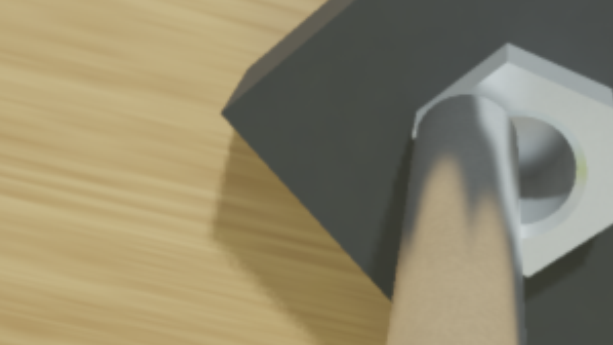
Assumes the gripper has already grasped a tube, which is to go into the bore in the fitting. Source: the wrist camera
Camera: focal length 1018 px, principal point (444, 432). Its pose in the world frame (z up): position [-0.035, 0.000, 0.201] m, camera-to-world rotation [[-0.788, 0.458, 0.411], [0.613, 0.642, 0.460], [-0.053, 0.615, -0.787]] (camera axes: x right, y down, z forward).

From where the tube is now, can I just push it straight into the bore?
Not yet. Tilt the tube's back end 3 degrees toward the camera, pivoting on its tip. Move the tube 9 mm right and 6 mm away from the camera. Then guide it straight in.

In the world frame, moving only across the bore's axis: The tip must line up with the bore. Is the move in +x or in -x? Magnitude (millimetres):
-x, 3 mm

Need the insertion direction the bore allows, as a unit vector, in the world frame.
[0.00, 0.00, -1.00]

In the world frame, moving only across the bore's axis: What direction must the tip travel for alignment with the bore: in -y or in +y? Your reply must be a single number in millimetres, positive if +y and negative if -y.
+11

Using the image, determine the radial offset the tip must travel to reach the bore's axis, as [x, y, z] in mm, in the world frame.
[-3.3, 10.6, 0.0]

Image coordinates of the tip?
(466, 144)

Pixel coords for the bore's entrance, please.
(518, 176)

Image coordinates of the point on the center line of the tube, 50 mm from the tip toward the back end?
(457, 313)

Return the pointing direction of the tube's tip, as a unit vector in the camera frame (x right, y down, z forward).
[0.04, -0.65, 0.76]

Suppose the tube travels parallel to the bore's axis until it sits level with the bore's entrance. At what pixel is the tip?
(466, 140)

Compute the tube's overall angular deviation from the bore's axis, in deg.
3 degrees
